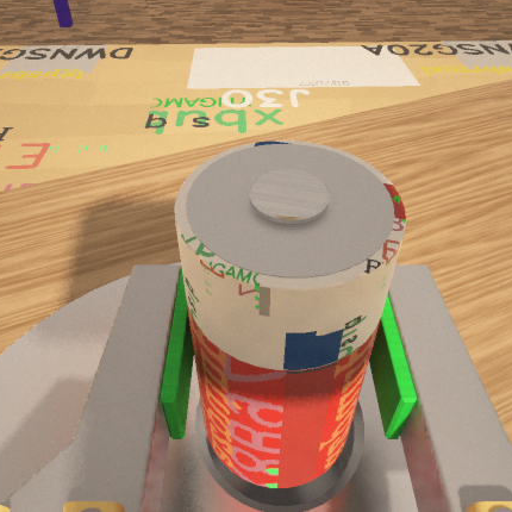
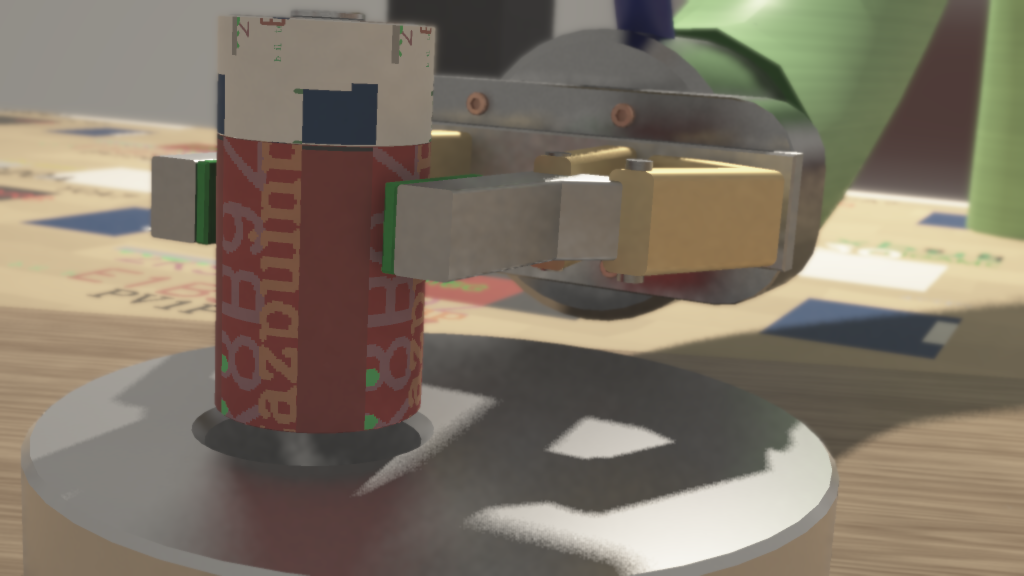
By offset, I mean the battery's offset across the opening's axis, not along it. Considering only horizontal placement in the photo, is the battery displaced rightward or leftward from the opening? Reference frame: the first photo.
It's displaced leftward.
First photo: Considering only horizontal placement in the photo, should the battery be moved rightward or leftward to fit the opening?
It should be moved rightward.
